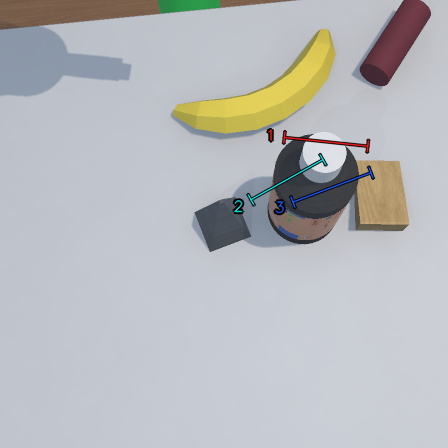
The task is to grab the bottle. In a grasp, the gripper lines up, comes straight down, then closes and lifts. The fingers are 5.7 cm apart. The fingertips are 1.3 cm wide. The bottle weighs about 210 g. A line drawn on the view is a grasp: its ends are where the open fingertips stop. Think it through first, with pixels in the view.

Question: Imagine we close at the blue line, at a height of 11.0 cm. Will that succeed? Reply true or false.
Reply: Open fingertips: (292, 202) and (370, 172)
Way in: clear.
The fingers overlap it by 2.4 cm from their tips.
They meet a corner or a slope.
That's too steep for friction to hold.
Answer: false
